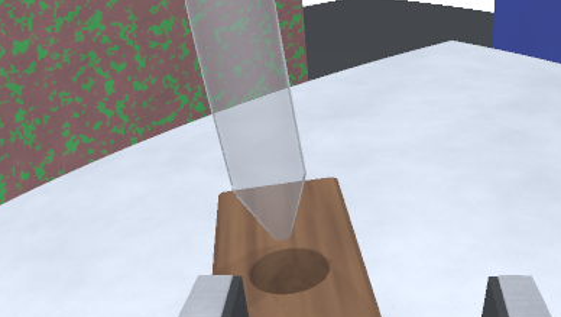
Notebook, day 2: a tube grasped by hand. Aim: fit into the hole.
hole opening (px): [289, 268]

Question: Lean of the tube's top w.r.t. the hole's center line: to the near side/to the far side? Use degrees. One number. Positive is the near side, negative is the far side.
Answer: +2
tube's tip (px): [282, 235]
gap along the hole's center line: 0.55 cm

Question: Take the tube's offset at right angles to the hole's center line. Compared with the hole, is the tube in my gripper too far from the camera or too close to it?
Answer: It's too far from the camera.

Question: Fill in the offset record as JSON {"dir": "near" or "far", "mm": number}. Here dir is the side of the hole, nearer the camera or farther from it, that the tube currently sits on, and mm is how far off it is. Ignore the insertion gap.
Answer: {"dir": "far", "mm": 5.7}

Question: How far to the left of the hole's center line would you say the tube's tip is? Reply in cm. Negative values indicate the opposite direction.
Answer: +0.05
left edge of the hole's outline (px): [249, 274]

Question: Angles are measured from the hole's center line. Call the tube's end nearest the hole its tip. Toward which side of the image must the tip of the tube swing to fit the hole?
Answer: Left
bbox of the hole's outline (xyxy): [250, 246, 329, 292]
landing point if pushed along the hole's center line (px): [285, 255]
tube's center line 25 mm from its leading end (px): [259, 138]
